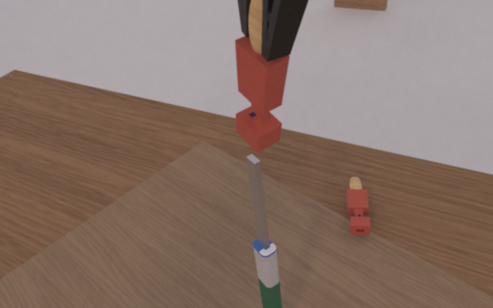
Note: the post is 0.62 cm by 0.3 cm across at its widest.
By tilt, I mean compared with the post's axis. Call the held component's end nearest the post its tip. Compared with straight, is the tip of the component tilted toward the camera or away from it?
The tip is tilted 11.1° away from the camera.
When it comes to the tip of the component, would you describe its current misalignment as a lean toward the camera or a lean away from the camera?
Away
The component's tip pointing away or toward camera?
away
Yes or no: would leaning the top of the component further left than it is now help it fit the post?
yes
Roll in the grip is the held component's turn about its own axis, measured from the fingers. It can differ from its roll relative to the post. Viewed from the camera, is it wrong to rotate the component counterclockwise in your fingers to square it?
Yes
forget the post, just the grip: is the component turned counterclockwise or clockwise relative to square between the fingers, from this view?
counterclockwise
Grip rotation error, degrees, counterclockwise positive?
+9.2°
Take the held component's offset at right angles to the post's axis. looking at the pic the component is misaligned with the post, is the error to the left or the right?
to the right
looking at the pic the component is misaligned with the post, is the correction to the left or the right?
to the left
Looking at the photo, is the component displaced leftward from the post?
No
